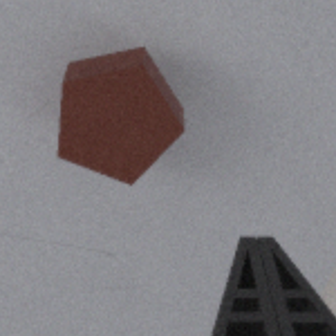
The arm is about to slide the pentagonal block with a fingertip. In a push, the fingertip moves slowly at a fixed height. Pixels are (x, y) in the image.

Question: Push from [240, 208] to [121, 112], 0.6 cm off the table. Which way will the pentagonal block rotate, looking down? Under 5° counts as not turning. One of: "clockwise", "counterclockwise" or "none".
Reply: none
